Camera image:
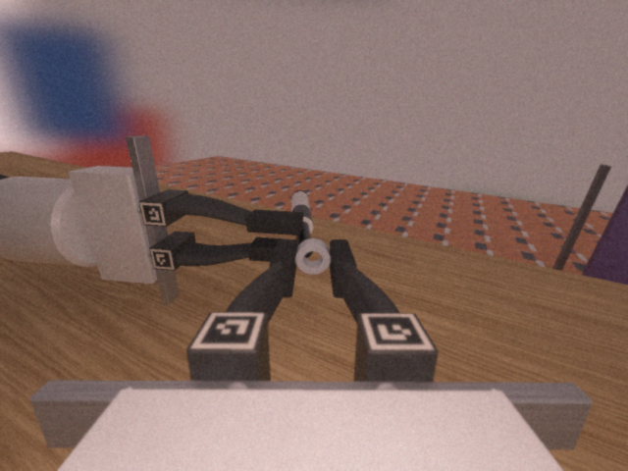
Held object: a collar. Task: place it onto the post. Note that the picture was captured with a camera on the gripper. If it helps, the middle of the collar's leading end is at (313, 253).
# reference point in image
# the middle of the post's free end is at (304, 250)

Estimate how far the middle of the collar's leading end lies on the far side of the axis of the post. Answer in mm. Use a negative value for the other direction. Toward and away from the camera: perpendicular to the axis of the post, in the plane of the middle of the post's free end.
-0.5
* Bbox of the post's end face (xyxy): [296, 243, 312, 258]
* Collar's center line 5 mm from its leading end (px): (313, 257)
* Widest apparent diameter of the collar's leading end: 33 px
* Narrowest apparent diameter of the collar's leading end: 29 px
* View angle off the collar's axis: 30 deg
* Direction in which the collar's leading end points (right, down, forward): [0.00, -0.44, 0.90]
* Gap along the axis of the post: 5.6 mm
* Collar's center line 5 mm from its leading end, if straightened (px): (313, 256)
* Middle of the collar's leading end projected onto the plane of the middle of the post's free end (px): (312, 249)
